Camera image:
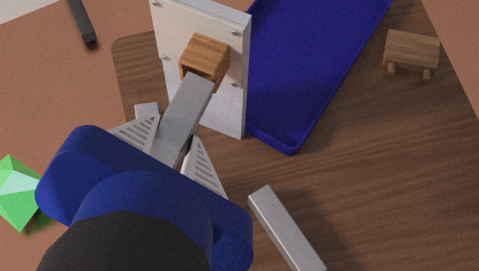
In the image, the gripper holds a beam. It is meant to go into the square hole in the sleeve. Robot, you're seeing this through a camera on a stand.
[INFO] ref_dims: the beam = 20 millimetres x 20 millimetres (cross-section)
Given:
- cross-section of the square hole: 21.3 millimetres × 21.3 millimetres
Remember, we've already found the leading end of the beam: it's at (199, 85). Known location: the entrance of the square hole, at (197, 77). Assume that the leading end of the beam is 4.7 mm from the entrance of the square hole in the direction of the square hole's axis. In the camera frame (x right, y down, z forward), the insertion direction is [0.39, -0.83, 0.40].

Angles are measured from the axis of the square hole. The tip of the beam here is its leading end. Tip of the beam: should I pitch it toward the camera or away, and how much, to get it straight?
Toward, 5.0°

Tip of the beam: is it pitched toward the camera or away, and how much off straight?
Away, 5.0°

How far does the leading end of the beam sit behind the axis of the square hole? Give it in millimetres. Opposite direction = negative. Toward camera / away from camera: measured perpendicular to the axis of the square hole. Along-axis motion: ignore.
-2.0

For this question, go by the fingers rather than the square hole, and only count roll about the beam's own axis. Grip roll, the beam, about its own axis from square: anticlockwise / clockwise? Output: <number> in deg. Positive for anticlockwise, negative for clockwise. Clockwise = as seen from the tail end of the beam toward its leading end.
13.5

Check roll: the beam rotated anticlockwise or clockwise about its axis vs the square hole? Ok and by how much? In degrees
8.5° clockwise
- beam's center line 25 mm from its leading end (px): (183, 114)
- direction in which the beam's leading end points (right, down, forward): [0.37, -0.80, 0.47]
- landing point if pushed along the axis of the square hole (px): (202, 79)
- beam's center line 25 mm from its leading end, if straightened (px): (183, 116)
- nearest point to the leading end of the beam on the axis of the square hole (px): (194, 83)
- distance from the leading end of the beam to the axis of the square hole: 4.2 mm
